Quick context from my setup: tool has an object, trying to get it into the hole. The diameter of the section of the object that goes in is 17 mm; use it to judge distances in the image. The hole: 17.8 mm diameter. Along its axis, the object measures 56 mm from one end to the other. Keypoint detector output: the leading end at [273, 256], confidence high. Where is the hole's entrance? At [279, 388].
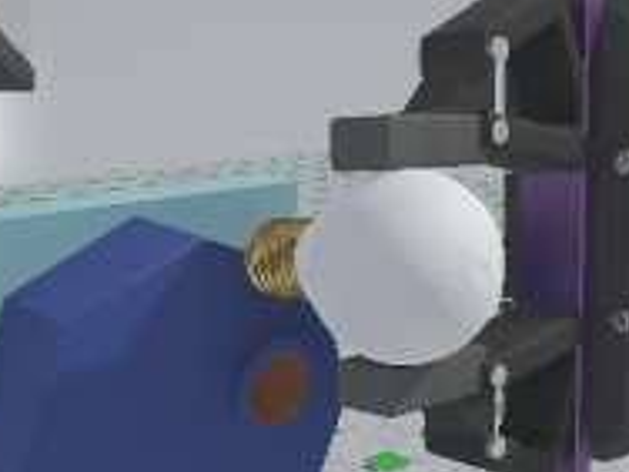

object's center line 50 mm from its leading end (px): [453, 271]
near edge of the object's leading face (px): [246, 244]
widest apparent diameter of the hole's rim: 77 px
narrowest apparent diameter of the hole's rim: 54 px
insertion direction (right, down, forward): [-0.66, -0.28, 0.69]
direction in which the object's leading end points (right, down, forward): [-0.66, -0.14, 0.74]
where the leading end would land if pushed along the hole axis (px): [266, 254]
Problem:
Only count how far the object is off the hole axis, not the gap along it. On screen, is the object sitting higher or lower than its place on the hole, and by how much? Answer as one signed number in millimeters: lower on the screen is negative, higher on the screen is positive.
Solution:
+26.8 mm
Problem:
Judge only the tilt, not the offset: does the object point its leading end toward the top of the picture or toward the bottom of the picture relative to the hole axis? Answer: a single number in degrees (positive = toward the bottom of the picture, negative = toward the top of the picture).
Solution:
+8
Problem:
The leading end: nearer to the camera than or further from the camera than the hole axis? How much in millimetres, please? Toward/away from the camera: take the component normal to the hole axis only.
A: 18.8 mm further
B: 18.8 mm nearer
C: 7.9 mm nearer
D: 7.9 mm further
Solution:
B
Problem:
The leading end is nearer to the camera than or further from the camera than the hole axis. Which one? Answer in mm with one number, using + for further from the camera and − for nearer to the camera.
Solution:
-18.8
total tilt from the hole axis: 9°
